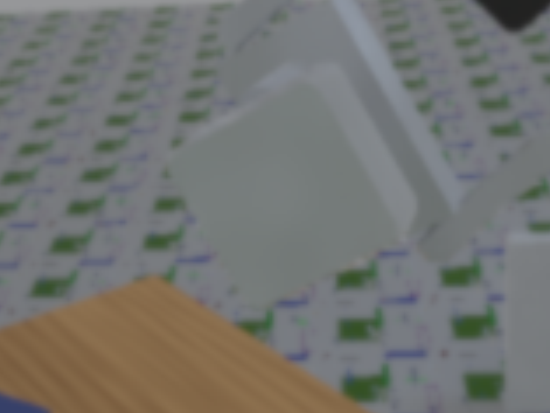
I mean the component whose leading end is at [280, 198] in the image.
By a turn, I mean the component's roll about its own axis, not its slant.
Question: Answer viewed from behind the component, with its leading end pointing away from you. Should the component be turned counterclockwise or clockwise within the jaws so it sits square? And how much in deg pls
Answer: clockwise, 15 deg
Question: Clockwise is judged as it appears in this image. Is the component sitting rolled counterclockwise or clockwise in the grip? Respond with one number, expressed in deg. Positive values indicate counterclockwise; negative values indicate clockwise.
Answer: -15
